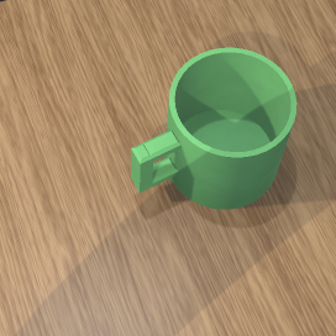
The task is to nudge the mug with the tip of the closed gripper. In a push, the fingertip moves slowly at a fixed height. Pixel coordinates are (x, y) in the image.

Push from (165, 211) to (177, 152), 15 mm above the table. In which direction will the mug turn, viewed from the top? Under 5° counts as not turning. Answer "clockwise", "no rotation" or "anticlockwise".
clockwise
